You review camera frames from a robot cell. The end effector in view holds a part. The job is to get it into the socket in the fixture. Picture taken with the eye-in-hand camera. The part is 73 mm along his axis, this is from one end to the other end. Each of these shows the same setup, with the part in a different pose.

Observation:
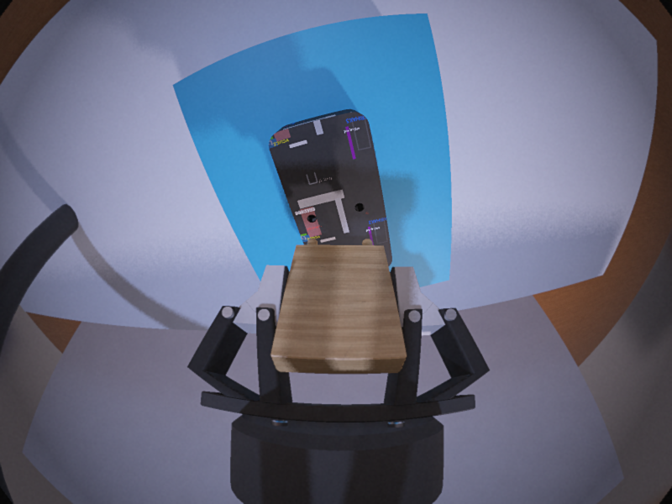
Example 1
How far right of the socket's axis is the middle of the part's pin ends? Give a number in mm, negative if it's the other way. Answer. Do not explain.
1.0
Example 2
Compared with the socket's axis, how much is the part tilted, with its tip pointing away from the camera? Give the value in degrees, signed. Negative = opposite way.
-0.1
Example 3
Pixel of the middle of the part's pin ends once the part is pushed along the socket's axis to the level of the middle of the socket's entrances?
(338, 222)

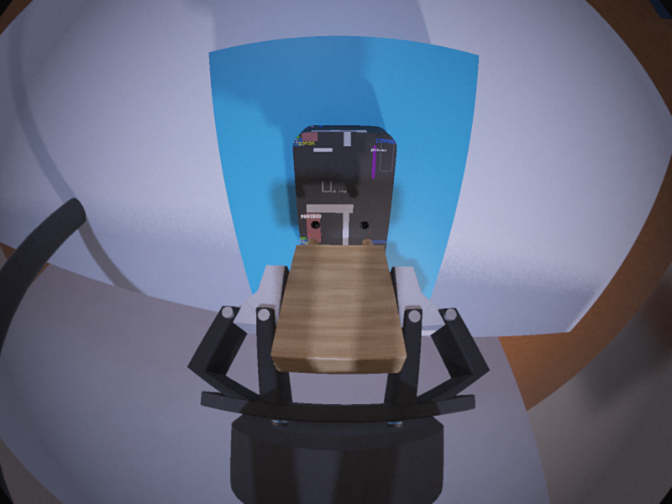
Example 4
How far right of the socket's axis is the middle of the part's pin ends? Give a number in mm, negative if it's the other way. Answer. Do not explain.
0.0
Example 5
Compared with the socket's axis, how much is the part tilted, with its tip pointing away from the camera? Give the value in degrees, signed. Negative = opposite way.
0.0
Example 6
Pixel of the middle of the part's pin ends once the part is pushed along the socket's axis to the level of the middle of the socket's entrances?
(340, 225)

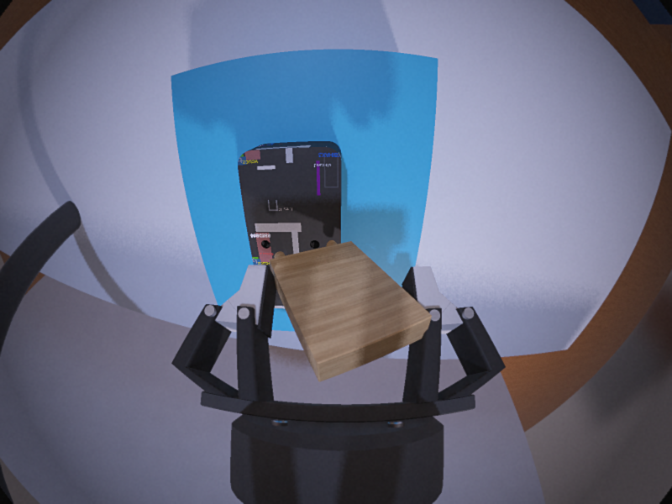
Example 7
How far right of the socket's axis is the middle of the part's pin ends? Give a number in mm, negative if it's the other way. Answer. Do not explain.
9.3
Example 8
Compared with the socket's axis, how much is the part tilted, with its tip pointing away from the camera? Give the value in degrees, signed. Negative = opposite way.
9.8
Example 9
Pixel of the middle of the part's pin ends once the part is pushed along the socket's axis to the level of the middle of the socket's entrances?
(307, 240)

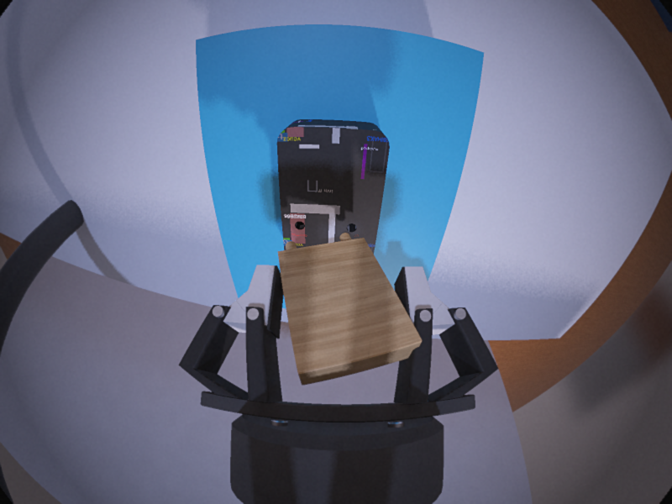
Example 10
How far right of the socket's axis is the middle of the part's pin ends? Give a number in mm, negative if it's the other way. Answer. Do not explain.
-3.4
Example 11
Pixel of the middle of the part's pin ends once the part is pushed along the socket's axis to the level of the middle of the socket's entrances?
(319, 229)

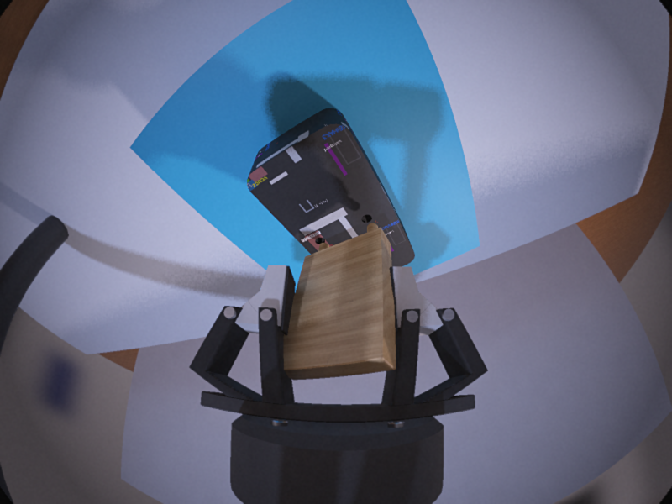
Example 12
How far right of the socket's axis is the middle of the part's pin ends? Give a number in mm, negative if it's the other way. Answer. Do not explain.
1.9
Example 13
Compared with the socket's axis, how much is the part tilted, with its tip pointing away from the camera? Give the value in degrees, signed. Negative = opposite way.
5.4
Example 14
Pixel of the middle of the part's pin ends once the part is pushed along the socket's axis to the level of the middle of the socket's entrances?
(346, 228)

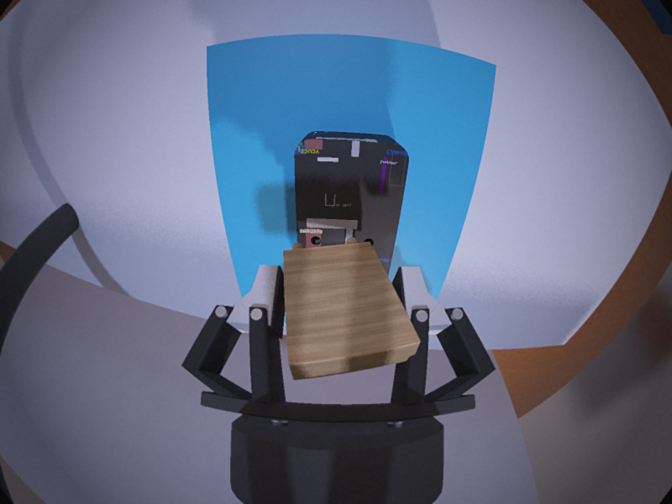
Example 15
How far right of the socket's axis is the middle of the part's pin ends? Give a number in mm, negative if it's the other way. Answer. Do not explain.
-9.7
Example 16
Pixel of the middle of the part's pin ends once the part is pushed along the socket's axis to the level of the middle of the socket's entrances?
(324, 239)

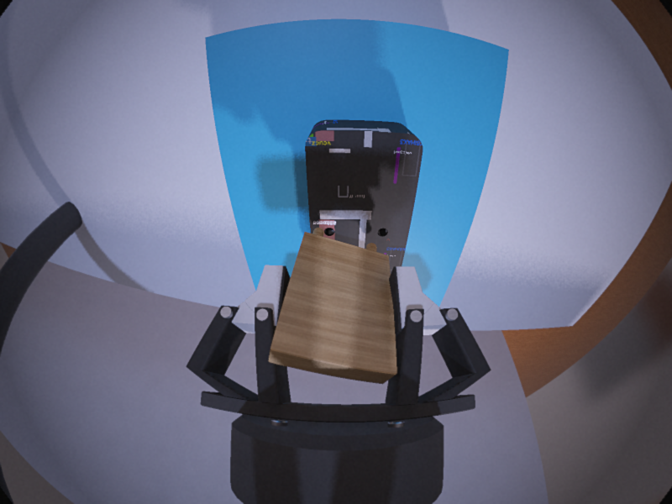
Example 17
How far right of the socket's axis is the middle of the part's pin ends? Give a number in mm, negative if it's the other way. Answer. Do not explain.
-5.9
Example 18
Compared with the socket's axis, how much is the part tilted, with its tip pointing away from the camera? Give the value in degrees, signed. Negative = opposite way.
-0.3
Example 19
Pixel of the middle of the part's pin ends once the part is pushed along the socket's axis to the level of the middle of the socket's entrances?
(345, 233)

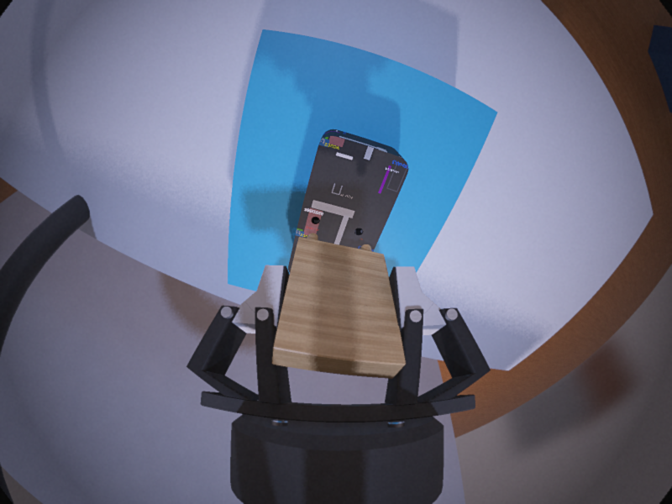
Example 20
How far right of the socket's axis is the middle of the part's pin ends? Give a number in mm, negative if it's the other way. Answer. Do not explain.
1.6
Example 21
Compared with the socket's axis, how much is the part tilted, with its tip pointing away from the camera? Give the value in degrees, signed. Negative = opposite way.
0.0
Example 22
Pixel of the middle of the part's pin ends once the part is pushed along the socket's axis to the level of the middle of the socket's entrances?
(340, 216)
